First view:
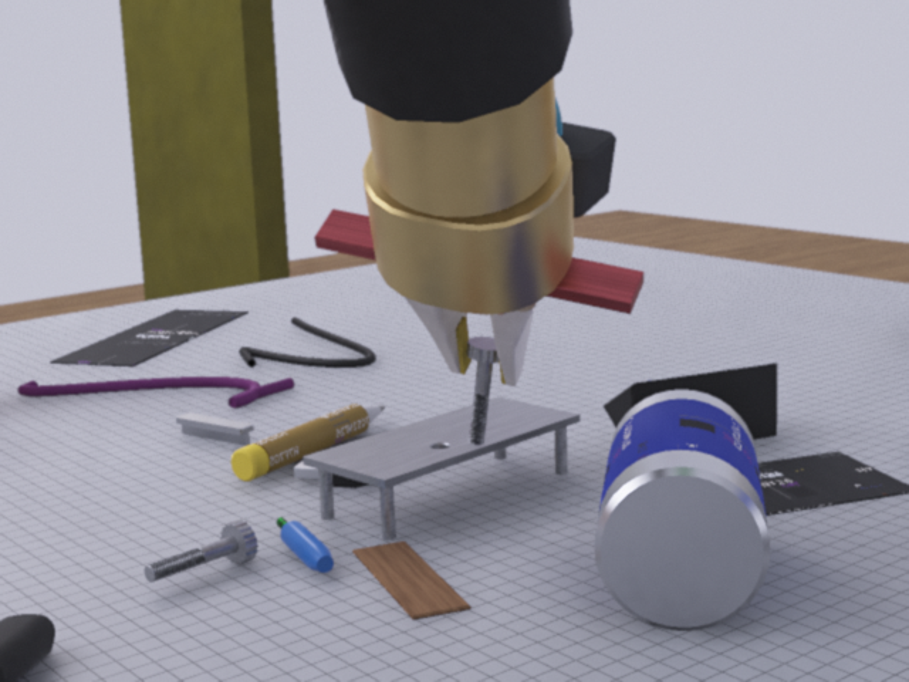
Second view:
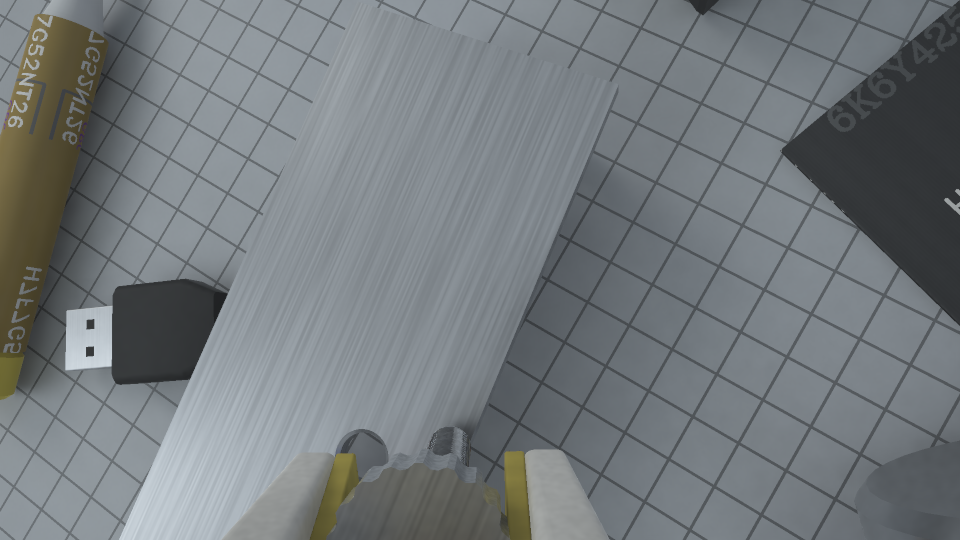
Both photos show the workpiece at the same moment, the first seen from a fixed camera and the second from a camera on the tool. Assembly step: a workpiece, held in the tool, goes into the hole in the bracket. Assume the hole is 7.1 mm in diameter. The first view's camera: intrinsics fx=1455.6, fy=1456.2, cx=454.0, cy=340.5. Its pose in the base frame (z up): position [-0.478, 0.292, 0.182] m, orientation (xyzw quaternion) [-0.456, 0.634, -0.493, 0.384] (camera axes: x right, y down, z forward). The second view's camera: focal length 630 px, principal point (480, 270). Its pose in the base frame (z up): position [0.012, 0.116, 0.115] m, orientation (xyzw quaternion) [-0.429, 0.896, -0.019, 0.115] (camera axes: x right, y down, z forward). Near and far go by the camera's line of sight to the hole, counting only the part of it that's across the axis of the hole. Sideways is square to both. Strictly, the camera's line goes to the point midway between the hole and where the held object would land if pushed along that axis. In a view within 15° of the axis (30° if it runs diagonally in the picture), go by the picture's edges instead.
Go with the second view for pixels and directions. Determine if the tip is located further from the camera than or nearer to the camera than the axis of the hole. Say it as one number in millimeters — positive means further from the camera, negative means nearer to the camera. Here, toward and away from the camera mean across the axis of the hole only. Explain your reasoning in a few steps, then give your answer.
The second view: tip at (449, 446), hole at (361, 458)
The first view: tip at (476, 442), hole at (440, 445)
Let g be the gap along the axis, d the offset away from the second view's camera, and s the offset downward in the second view
s ≈ 4.0 mm
In the second view it looks -11.6 mm out along the axis: 0.39 g + 0.92 d - 0.05 s = -11.6
In the first view it looks 0.8 mm out along the axis: 0.96 g - 0.02 d - 0.29 s = 0.8
Solving: g = 1.8 mm, d = -13.1 mm
=> -13.1
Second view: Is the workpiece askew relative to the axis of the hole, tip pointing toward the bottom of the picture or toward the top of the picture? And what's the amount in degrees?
8° up
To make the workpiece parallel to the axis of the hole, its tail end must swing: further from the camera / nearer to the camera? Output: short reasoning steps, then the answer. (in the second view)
Tip at (449, 446)
30 mm back along its center line: (429, 518)
If it were straight, that would be at (373, 492)
The difference has a component of 38.9 px nearer to the camera
At about 10.52 px/mm, that's 38.9 / 10.52 = 3.7 mm
Its tail end leans asin(3.7 / 30) = 7° that way, so its tip points further from the camera
=> further
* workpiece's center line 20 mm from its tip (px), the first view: (481, 392)
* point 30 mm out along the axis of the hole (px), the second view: (248, 505)
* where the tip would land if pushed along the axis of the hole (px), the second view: (452, 444)
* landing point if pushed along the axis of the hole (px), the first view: (476, 446)
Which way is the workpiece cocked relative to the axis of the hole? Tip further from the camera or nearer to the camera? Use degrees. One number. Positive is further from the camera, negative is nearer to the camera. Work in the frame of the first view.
8
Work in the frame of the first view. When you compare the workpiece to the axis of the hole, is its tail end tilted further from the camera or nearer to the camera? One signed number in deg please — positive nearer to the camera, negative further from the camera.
8
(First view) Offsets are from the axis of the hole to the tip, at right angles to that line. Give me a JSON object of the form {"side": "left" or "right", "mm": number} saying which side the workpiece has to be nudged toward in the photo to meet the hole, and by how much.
{"side": "left", "mm": 13.4}
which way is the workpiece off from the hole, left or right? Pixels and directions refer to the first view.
right
